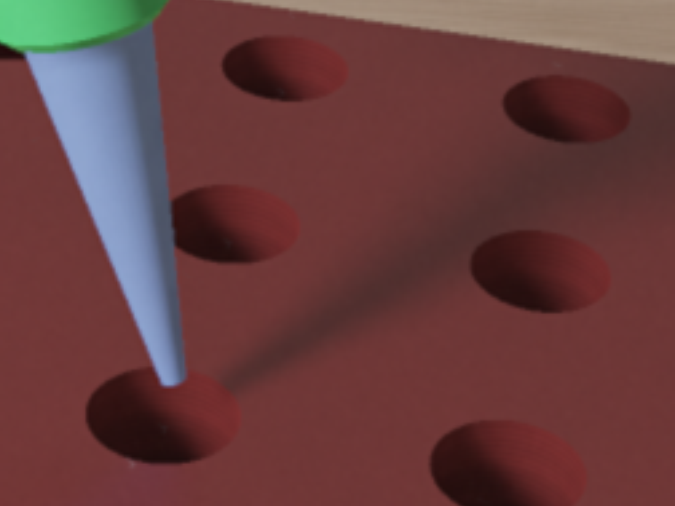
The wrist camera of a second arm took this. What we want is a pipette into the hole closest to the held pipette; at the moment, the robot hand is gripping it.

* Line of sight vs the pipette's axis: 63.4°
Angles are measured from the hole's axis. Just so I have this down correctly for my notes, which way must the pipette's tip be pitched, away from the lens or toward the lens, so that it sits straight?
Away
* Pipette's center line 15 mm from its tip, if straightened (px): (180, 224)
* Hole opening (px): (163, 414)
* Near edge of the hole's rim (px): (161, 464)
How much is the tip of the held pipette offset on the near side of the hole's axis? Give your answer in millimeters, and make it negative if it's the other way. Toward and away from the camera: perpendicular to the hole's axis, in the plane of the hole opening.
-0.5
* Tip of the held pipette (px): (174, 379)
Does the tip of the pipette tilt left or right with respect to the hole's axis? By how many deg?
Right, 14.7°
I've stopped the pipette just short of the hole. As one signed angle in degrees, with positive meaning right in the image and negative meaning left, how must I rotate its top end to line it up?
14.7°
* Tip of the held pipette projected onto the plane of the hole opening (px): (172, 410)
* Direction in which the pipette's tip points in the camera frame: [0.19, 0.88, 0.43]
